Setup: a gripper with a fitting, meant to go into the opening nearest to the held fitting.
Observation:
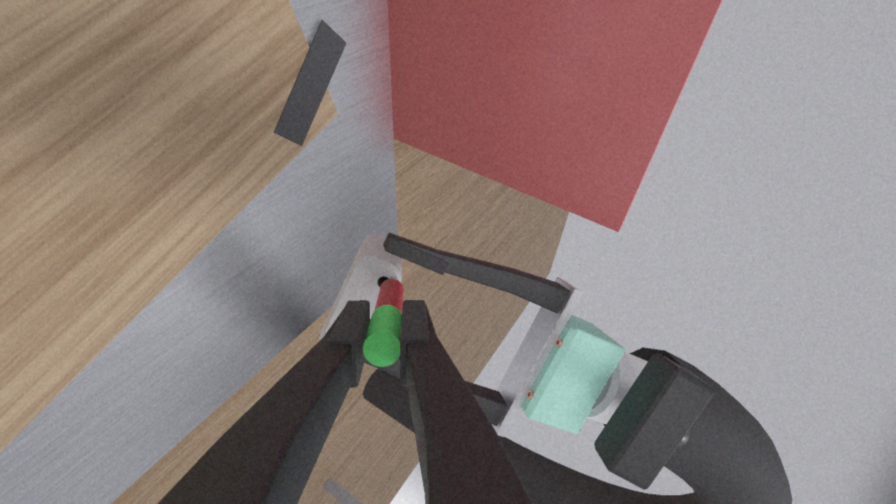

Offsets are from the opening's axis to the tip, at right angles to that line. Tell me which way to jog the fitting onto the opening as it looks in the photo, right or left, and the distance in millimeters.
Left, 4.2 millimeters
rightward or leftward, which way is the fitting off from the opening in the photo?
rightward
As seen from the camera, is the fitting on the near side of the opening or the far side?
near
